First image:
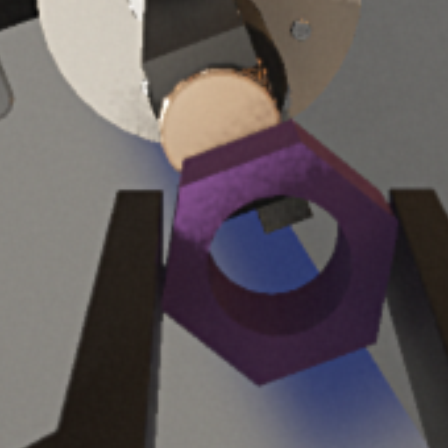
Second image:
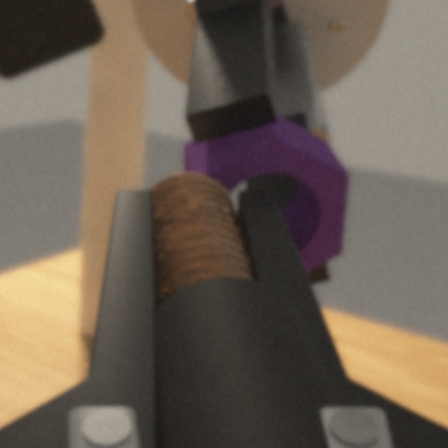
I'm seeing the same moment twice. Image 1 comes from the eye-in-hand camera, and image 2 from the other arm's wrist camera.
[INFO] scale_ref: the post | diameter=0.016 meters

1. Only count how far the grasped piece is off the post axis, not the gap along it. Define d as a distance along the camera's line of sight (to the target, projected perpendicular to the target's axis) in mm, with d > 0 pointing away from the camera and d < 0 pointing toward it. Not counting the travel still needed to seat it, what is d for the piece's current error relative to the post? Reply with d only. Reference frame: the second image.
6
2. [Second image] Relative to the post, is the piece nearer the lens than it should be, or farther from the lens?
Farther
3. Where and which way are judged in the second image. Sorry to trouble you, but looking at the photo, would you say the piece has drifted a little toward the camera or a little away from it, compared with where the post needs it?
away
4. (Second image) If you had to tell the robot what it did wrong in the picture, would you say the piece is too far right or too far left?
I'd say it's too far right.
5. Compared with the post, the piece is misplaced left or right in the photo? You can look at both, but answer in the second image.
Right
